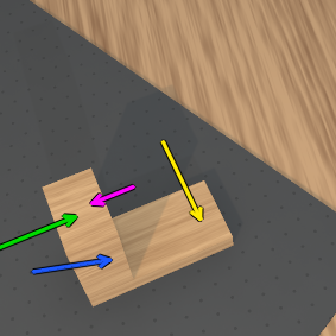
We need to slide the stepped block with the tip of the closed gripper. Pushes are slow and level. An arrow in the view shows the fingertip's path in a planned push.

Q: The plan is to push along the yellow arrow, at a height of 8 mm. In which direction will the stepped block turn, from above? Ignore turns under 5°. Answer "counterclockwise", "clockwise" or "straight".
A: clockwise

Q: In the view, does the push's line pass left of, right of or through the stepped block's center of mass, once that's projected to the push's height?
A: Right of it
